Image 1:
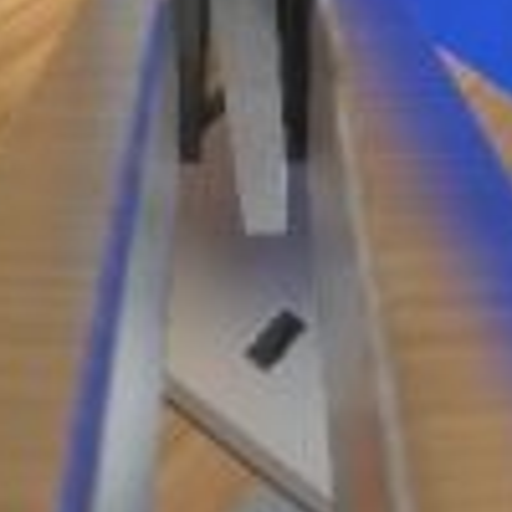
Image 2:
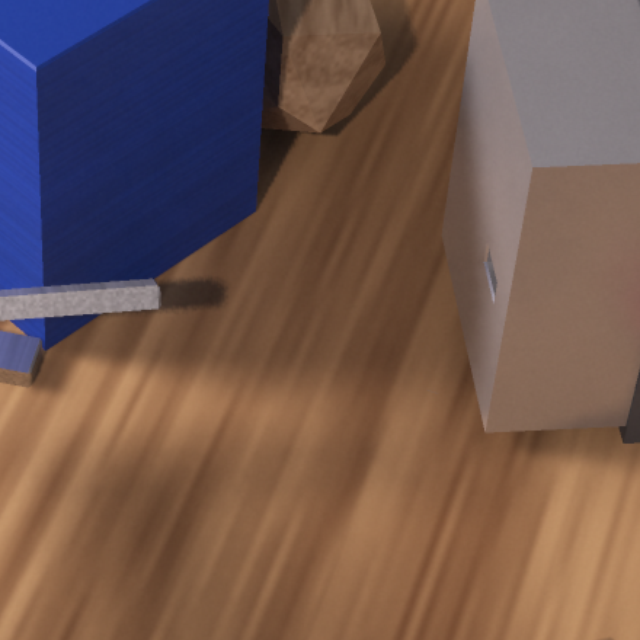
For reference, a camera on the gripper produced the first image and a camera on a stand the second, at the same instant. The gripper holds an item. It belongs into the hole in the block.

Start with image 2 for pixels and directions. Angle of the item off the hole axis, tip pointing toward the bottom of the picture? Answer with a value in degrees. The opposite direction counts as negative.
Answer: -2
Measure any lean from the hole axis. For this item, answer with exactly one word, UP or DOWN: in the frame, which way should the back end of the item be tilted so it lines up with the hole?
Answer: UP
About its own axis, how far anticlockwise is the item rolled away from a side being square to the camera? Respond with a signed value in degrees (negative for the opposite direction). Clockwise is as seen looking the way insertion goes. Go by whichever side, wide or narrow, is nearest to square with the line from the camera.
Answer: -8
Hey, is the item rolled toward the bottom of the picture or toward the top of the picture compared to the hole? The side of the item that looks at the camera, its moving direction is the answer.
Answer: Up
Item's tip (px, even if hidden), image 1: (266, 190)
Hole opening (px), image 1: (275, 338)
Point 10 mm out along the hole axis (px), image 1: (276, 323)
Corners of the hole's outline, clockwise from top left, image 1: (283, 304), (308, 322), (267, 372), (242, 353)
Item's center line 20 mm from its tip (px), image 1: (260, 132)
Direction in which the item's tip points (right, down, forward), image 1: [0.04, 0.50, 0.86]
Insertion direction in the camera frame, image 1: [0.02, 0.52, 0.85]
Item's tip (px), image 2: (158, 293)
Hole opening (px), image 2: (490, 272)
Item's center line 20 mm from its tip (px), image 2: (66, 300)
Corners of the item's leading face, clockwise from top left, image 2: (156, 281), (160, 287), (161, 305), (157, 299)
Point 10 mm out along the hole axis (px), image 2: (444, 274)
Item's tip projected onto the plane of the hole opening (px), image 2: (489, 278)
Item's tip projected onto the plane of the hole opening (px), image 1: (266, 333)
